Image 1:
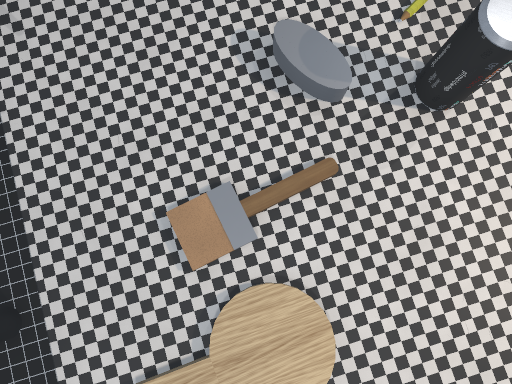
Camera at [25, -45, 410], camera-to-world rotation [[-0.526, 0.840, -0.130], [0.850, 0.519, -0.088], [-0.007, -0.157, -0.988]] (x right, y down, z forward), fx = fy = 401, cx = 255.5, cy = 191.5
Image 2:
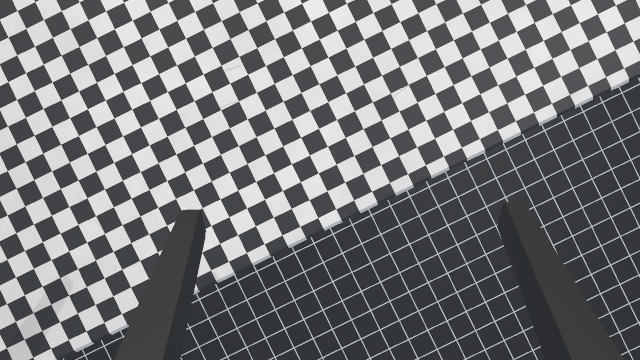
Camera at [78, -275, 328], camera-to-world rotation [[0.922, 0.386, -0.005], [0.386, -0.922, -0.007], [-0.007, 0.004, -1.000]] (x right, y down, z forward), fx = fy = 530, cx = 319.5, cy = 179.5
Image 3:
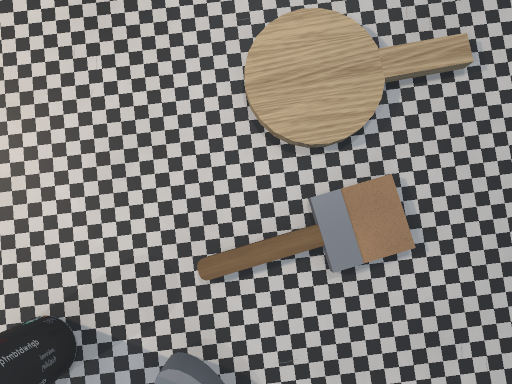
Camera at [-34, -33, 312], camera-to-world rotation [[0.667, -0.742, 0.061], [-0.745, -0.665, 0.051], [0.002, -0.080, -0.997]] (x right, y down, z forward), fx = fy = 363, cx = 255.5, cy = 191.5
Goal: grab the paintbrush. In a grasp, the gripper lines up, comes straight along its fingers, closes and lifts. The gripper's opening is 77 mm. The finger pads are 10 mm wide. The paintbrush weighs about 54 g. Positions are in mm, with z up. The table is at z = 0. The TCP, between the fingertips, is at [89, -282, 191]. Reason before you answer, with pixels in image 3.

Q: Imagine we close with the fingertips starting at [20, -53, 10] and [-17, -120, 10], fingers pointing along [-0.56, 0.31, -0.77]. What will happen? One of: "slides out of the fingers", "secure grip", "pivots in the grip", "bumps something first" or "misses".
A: Open fingertips: [315, 188] and [347, 276]
Their height above the table: 10 mm
Way in: clear.
The fingers overlap it by 8 mm from their tips.
Width at the pads: 63 mm
Once gripped, the pads press on it head-on.
Weight: about 54 g
Center of mass: [326, 232]
The pads can hold that.
Answer: secure grip
